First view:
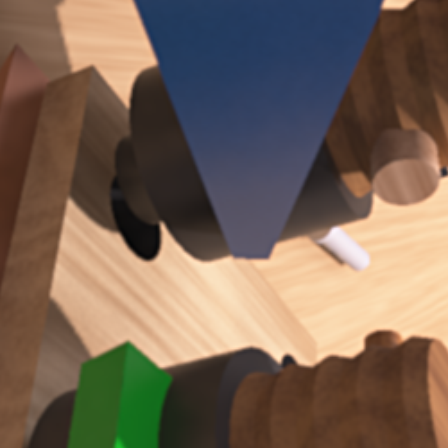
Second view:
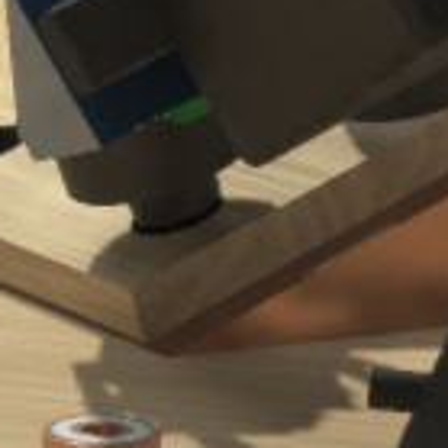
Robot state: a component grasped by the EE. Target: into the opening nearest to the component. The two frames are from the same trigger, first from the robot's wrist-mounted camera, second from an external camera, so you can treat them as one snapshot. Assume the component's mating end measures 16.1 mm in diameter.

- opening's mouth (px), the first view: (137, 216)
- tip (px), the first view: (138, 180)
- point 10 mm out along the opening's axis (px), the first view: (184, 201)
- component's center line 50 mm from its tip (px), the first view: (409, 93)
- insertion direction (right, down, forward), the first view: [-0.91, 0.21, 0.35]
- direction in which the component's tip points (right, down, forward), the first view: [-0.92, 0.21, 0.33]
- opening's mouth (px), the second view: (177, 212)
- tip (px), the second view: (178, 204)
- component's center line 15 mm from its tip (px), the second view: (152, 127)
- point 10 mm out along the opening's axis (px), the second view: (161, 162)
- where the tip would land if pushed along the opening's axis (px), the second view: (184, 224)
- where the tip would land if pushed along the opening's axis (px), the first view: (120, 187)
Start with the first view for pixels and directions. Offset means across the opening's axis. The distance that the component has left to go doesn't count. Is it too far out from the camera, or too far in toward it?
Too far in toward the camera, 2.2 mm.
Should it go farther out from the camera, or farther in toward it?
Farther out from the camera, 2.2 mm.
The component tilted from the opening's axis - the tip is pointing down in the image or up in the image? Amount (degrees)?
up, 1°
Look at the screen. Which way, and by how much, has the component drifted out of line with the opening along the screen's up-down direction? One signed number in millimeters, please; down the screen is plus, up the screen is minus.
-5.9 mm
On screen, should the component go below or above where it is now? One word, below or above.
below
